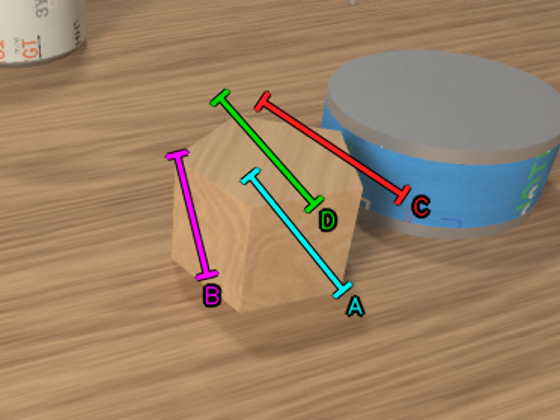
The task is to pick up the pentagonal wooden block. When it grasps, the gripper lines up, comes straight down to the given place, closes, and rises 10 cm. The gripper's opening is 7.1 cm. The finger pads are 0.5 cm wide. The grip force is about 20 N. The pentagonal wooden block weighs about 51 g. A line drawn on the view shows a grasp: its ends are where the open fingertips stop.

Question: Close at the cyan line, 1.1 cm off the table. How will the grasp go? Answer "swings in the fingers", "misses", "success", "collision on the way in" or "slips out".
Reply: success
